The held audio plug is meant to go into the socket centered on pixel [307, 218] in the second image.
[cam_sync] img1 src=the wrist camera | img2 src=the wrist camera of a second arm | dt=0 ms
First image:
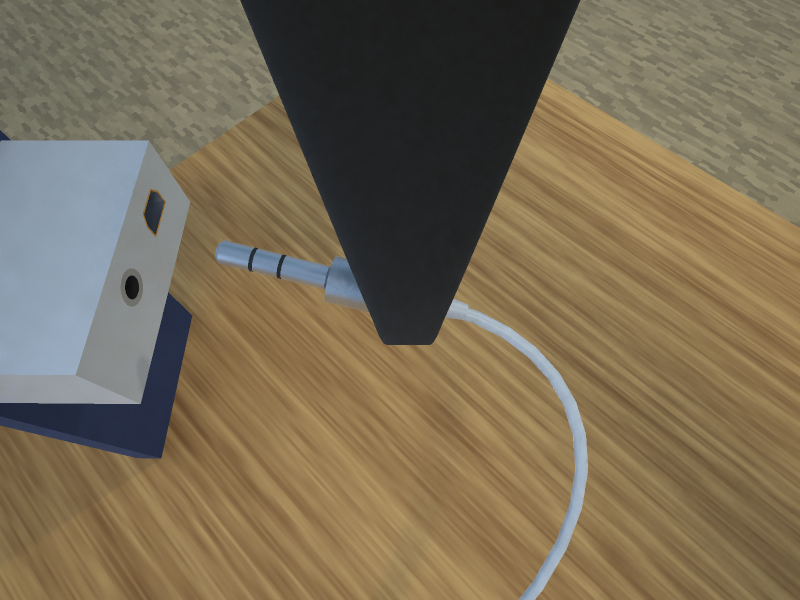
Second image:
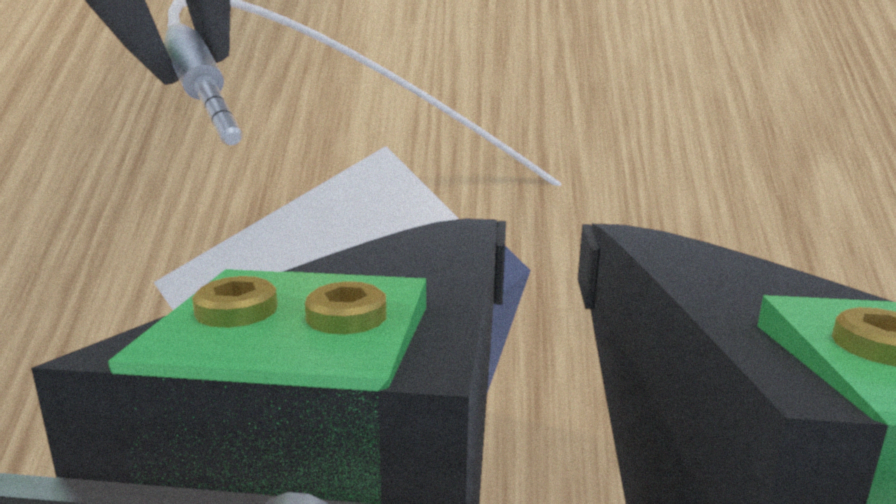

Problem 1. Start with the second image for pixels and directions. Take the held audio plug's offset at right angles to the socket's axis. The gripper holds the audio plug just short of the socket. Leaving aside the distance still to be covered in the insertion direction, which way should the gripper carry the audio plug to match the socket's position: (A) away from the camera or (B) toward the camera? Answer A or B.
A
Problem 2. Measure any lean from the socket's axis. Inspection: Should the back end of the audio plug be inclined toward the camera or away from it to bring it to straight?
The back end should be inclined 11° toward the camera.
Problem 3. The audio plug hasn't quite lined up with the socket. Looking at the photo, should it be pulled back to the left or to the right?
It should be pulled back to the right.
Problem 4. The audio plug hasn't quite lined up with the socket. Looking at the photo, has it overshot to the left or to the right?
It has overshot to the left.
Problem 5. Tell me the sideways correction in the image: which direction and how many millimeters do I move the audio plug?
Right, 1.3 mm
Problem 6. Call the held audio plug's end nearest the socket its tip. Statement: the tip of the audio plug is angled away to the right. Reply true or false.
false
